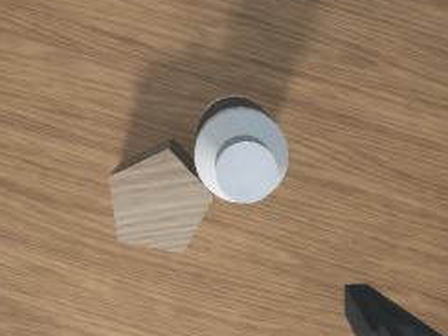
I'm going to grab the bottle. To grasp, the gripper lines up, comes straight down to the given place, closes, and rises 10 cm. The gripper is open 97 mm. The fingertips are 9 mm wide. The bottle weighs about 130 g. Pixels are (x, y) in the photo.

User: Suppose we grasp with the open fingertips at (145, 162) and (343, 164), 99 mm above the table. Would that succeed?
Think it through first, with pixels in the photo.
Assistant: Way in: clear.
The fingers overlap it by 21 mm from their tips.
Width at the pads: 29 mm
Once gripped, the pads press on it about 30° from head-on.
Weight: about 130 g
Center of mass: (237, 144), 0 mm horizontally from the middle of where it's gripped
The pads can hold that.
Answer: Yes
